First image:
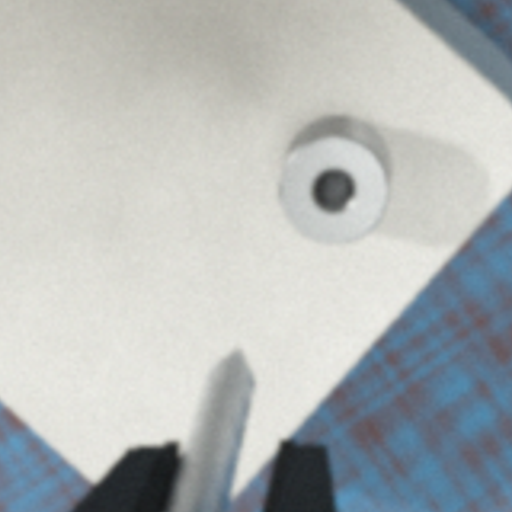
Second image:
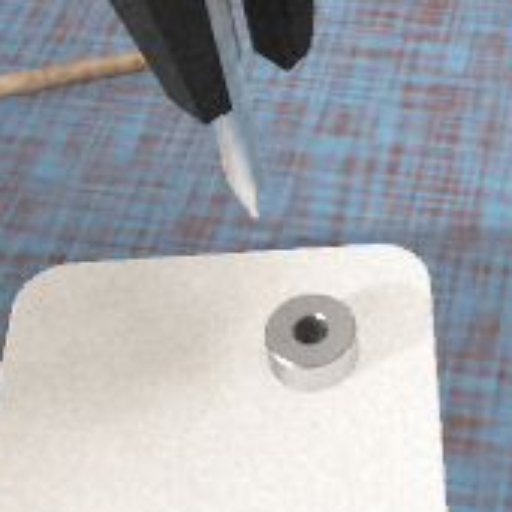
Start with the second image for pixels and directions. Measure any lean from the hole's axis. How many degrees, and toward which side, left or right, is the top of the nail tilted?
2 degrees, left
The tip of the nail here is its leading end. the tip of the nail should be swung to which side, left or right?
left
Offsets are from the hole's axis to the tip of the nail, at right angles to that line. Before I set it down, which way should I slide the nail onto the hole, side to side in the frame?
Right
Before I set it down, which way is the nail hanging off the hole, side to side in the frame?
Left
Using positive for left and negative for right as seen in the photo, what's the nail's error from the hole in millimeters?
+5.8 mm
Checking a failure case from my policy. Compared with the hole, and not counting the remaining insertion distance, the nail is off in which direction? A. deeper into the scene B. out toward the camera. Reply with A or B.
B
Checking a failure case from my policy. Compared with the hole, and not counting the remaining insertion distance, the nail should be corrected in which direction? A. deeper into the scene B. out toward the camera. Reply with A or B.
A
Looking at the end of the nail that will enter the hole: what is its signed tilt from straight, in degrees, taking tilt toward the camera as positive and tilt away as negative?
5°
